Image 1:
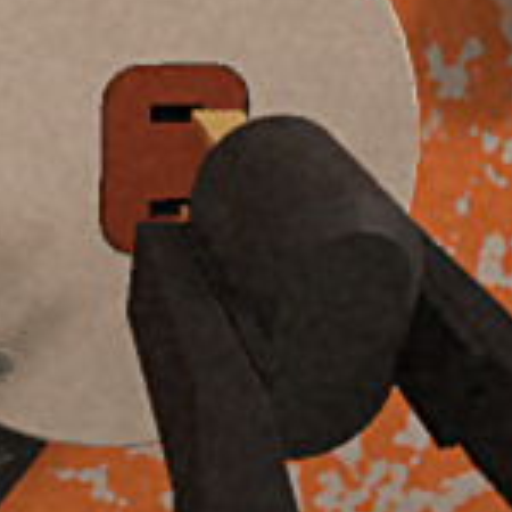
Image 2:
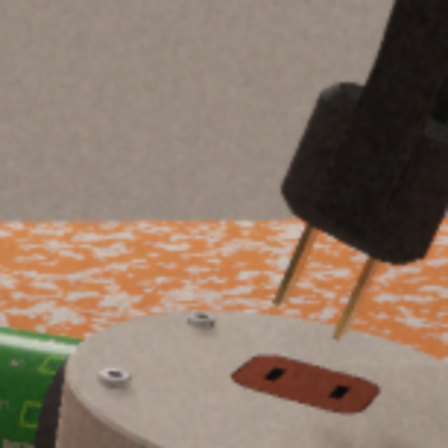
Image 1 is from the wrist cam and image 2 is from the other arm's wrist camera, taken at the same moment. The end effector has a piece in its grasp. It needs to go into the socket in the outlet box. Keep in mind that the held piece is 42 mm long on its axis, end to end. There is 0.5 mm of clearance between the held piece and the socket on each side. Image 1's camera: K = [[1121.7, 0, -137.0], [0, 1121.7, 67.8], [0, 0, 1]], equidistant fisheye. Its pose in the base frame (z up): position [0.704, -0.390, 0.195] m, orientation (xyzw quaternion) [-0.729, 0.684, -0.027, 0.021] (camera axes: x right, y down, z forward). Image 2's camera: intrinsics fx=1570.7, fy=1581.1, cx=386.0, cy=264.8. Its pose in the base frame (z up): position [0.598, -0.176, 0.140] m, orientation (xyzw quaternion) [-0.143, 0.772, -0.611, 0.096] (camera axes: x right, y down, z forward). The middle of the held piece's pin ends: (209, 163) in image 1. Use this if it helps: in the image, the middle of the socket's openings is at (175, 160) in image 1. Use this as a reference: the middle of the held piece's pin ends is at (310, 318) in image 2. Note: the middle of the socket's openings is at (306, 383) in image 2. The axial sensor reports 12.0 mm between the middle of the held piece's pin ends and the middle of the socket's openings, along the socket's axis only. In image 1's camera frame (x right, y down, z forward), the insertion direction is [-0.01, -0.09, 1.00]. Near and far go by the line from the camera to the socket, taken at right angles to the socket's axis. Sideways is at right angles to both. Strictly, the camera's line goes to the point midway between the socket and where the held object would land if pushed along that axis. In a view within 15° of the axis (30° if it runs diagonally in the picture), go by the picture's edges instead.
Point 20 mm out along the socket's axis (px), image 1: (224, 190)

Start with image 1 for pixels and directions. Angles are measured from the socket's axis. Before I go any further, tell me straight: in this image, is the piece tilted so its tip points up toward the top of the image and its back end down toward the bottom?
Yes

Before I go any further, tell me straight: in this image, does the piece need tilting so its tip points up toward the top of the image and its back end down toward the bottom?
No
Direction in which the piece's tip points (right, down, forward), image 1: [0.00, -0.32, 0.95]
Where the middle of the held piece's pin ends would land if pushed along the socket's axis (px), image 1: (181, 148)
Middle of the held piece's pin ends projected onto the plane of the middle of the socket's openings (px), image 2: (299, 379)
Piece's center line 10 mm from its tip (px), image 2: (331, 271)
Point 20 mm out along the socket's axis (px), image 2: (325, 280)
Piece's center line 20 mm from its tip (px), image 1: (260, 239)
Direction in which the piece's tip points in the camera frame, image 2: [-0.39, 0.86, 0.33]

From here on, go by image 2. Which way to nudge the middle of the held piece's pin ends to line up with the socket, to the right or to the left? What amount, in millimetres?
1 mm right

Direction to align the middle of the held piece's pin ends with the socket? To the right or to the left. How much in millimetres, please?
1 mm right
